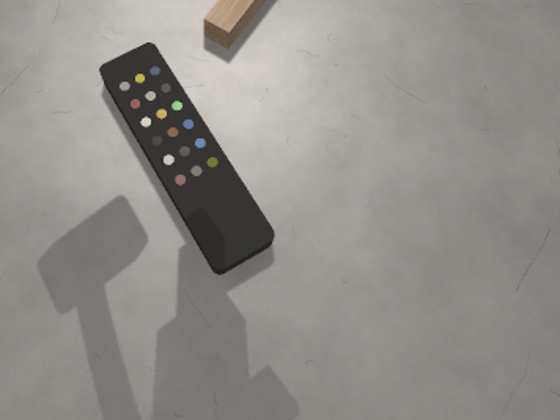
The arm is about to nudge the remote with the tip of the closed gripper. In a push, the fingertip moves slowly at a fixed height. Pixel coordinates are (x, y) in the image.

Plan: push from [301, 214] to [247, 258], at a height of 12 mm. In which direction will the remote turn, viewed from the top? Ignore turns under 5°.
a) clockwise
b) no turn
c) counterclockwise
a
